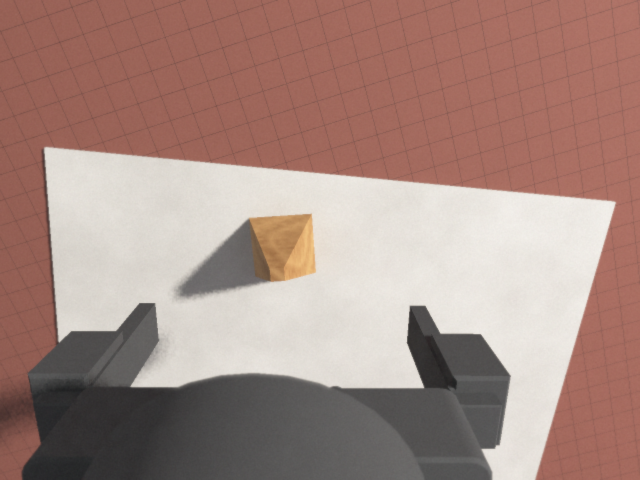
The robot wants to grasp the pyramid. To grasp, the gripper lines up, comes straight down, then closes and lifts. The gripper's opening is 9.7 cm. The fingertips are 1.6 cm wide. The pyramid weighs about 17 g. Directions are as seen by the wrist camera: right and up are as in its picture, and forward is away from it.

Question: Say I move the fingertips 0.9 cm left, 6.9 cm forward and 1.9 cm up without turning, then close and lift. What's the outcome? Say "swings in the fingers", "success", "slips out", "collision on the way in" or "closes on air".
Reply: success

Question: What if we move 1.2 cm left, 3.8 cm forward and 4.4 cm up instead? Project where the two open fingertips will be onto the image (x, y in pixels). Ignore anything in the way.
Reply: (159, 213) and (366, 216)

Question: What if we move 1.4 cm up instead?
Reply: (157, 285) and (407, 288)

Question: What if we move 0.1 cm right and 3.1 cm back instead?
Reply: (126, 338) and (428, 340)

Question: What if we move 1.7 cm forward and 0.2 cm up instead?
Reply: (171, 308) and (400, 310)
